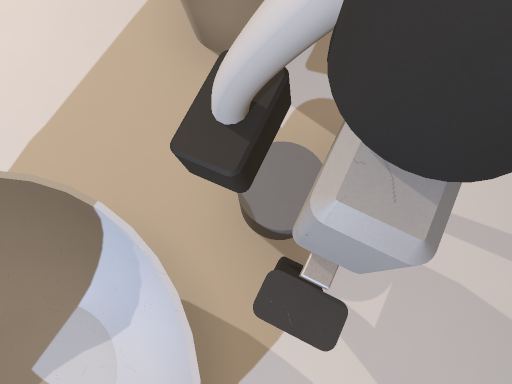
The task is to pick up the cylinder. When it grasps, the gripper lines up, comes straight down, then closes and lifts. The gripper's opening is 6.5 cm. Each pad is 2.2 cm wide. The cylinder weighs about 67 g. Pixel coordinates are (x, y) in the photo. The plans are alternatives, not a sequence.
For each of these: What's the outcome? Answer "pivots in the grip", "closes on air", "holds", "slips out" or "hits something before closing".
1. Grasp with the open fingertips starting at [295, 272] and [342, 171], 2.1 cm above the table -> slips out
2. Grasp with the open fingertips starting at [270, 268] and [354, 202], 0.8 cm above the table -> slips out
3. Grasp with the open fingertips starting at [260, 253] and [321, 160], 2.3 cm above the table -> holds
